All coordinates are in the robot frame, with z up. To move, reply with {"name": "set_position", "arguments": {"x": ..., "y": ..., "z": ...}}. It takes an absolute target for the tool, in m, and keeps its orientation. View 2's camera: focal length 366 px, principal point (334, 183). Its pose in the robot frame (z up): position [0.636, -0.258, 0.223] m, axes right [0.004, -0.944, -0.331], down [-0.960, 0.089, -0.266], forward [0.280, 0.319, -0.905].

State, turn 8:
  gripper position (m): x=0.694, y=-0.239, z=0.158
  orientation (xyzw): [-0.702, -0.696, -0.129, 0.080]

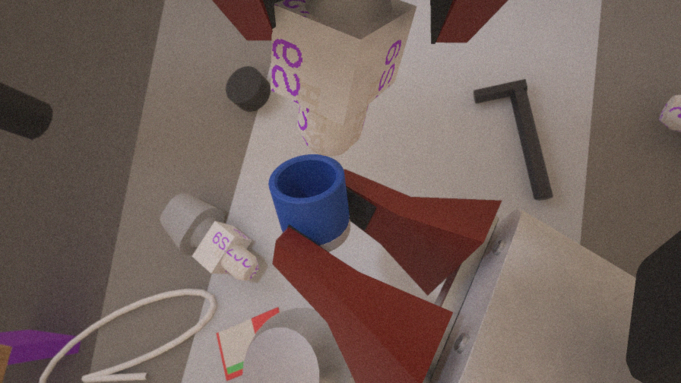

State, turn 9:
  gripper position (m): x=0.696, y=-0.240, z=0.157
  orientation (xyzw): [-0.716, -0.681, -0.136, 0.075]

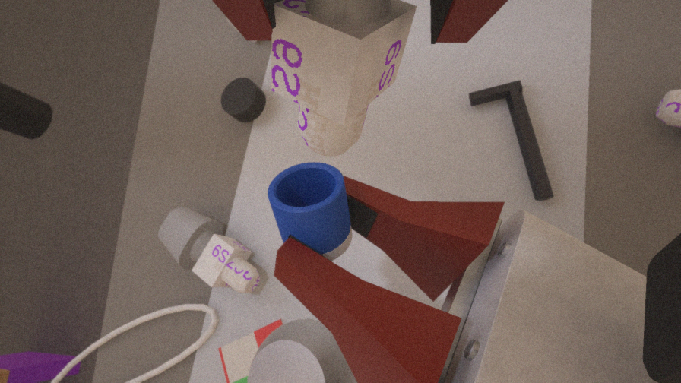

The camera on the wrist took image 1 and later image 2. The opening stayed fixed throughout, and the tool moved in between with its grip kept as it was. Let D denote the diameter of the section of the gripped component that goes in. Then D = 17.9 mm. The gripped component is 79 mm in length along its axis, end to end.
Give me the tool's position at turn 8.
x=0.694, y=-0.239, z=0.158

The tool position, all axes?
x=0.696, y=-0.240, z=0.157
